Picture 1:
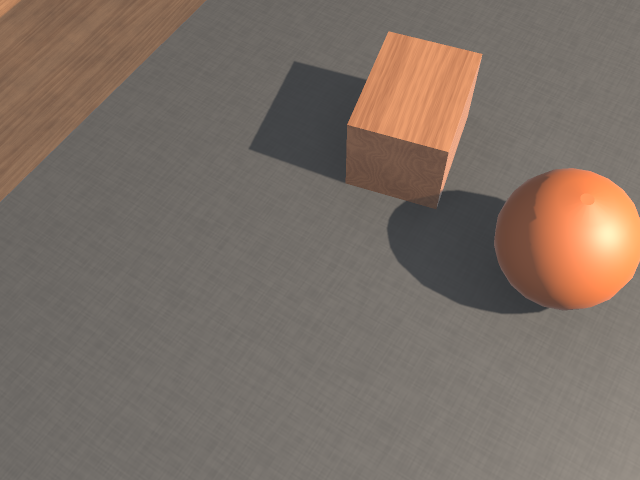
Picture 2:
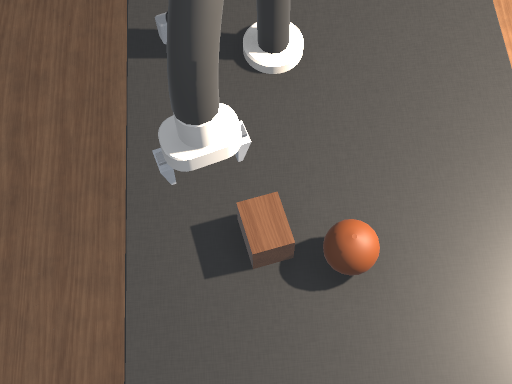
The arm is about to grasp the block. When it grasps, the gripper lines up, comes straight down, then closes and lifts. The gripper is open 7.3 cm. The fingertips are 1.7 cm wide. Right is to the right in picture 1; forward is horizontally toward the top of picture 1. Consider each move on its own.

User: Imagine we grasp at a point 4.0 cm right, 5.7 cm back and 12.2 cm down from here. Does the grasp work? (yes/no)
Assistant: yes

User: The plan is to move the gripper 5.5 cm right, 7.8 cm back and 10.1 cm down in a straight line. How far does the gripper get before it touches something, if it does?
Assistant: All the way

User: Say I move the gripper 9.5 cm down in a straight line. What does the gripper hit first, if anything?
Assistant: Nothing

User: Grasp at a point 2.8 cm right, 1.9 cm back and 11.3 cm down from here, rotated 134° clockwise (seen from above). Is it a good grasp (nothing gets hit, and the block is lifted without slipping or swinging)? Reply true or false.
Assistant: false

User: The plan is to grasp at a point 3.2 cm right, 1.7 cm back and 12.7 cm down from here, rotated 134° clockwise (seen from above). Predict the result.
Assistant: It slips out as the fingers close.

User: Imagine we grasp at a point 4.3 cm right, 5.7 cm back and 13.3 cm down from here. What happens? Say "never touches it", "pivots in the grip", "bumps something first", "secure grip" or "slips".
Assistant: secure grip

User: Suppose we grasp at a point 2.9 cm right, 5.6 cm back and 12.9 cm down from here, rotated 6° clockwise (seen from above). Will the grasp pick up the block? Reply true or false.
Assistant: false

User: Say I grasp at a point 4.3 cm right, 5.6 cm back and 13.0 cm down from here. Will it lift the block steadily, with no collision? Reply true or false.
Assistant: true

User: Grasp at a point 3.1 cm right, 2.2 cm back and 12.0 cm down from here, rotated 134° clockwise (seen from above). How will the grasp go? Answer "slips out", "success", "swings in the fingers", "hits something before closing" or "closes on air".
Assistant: slips out

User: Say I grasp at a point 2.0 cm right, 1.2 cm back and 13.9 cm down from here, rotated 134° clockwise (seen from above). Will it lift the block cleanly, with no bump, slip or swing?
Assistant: No

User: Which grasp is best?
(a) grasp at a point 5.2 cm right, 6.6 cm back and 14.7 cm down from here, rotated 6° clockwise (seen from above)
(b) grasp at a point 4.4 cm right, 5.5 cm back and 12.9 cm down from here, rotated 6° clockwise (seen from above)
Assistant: (b)

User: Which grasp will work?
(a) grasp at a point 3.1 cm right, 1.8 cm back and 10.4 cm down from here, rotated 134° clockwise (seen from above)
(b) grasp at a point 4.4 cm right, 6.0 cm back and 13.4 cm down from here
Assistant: (b)
